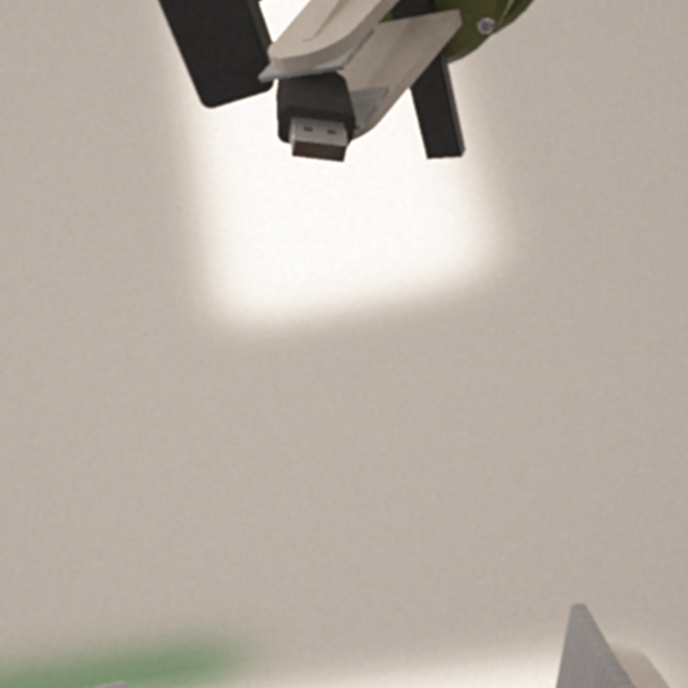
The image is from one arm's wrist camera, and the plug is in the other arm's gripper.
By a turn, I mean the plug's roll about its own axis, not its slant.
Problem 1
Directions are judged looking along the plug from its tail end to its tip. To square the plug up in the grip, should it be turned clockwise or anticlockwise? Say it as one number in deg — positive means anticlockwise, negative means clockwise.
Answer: -27
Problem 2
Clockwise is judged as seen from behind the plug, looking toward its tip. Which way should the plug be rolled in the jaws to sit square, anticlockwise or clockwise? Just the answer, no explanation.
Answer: clockwise
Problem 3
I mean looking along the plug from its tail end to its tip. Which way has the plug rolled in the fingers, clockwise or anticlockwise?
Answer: anticlockwise
